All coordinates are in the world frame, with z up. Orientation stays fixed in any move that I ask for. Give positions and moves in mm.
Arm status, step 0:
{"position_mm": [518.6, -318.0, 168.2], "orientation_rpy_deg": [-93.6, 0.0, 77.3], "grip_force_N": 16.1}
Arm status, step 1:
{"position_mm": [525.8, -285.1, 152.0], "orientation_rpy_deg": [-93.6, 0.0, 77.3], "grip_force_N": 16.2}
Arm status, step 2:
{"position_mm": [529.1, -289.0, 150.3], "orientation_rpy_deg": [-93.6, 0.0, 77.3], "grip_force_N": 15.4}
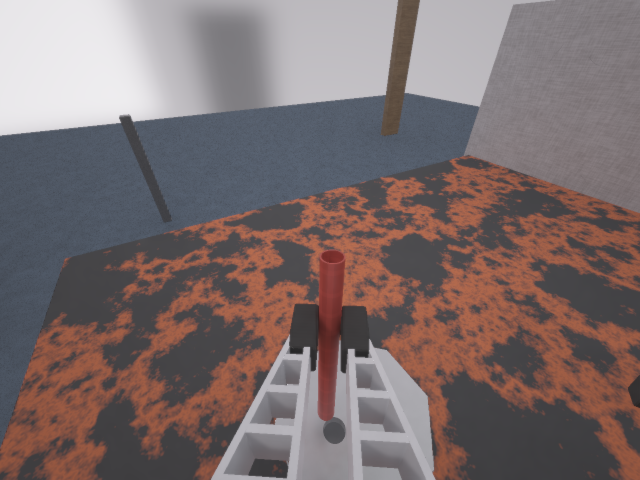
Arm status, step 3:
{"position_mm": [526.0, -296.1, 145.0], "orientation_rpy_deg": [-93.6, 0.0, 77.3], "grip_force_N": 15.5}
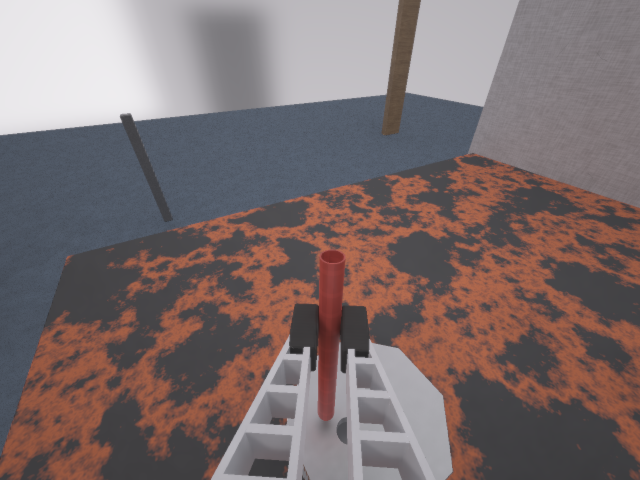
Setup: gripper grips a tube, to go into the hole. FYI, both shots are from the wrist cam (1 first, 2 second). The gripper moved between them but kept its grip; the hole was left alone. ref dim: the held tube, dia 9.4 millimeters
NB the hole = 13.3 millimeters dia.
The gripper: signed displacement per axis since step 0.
[7.4, 21.9, -23.2]
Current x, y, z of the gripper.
[526.0, -296.1, 145.0]
